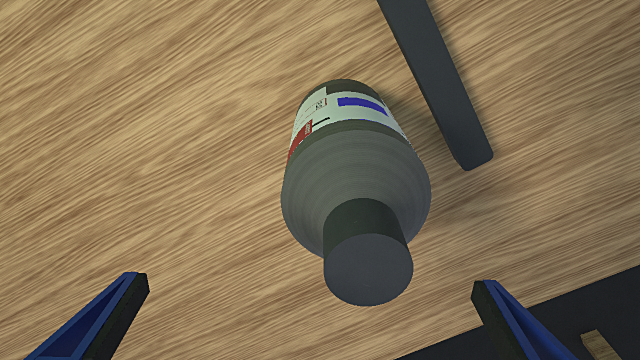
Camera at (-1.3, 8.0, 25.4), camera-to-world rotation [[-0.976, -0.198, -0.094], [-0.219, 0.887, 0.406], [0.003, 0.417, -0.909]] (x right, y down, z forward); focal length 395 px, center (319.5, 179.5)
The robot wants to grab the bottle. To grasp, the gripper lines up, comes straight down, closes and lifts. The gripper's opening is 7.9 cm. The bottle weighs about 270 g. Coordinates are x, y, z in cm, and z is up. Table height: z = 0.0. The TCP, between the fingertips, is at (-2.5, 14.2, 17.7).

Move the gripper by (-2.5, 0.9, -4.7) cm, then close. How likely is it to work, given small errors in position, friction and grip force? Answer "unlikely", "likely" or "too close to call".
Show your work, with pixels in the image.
Open fingertips: (266, 230) and (481, 235)
Their height above the table: 13.0 cm
Way in: clear.
The fingers overlap it by 2.4 cm from their tips.
Width at the pads: 2.8 cm
Once gripped, the pads press on it head-on.
Weight: about 270 g
Center of mass: (348, 162), 0.1 cm horizontally from the middle of where it's gripped
The pads can hold that.
Answer: likely
